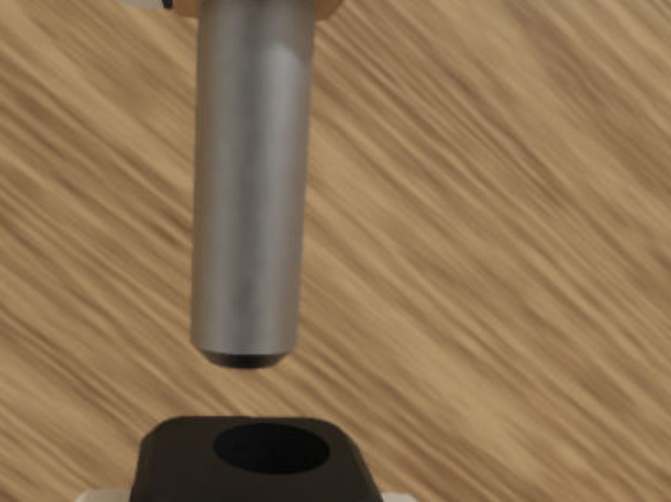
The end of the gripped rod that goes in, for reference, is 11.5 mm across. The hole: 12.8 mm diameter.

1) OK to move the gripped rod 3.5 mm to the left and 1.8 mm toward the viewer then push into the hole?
No. That move goes the wrong way. Swing the gripped rod's back end 6 degrees toward the viewer, pivoting on its tip. Move the gripped rod 3.5 mm to the right and 1.8 mm toward the viewer. Then push it straight in.
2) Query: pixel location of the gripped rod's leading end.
(242, 360)
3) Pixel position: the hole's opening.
(271, 446)
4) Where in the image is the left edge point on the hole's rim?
(213, 443)
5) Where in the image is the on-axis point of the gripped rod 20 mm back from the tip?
(250, 169)
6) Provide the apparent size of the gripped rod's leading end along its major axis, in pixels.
69
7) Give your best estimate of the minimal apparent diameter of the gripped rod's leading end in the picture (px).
16
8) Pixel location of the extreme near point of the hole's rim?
(271, 474)
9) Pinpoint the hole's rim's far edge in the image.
(271, 423)
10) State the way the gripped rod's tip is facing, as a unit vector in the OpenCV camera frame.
[-0.02, 0.98, 0.22]
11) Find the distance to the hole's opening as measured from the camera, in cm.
8.0 cm
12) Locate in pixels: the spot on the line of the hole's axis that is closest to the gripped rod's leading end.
(275, 367)
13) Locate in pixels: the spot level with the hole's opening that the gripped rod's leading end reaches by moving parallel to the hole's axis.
(239, 438)
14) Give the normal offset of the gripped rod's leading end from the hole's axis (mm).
3.9
